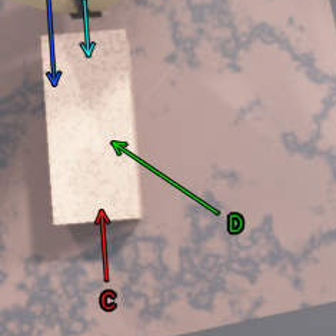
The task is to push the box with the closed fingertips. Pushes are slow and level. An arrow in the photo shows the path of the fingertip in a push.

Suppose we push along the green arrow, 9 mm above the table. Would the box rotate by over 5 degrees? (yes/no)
yes
